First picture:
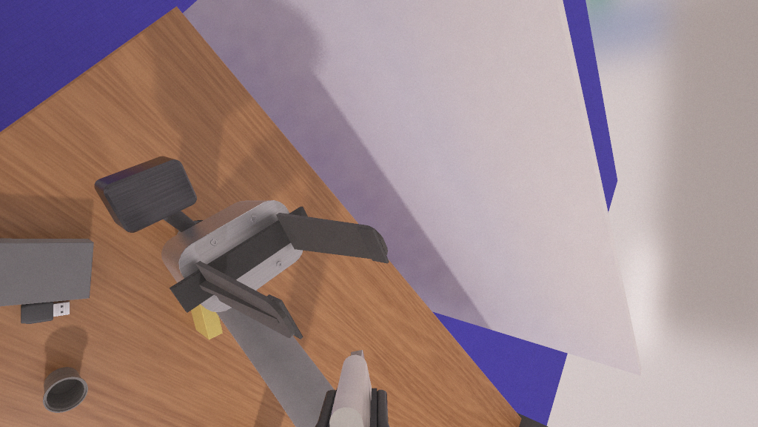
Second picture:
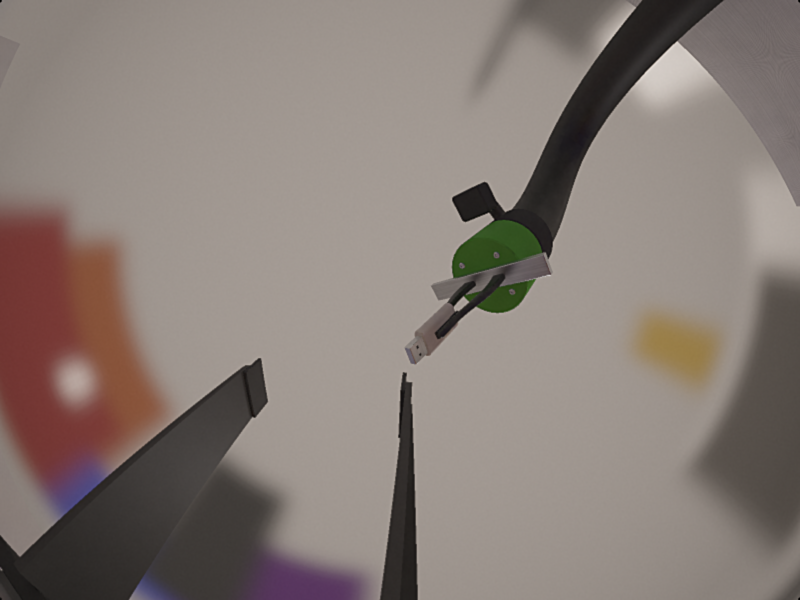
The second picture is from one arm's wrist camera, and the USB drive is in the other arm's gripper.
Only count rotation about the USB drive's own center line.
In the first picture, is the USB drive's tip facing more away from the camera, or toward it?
away
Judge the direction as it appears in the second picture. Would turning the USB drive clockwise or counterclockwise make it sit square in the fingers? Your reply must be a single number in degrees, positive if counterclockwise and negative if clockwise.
11
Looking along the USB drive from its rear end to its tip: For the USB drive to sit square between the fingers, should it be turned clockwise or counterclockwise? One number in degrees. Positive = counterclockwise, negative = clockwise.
-11
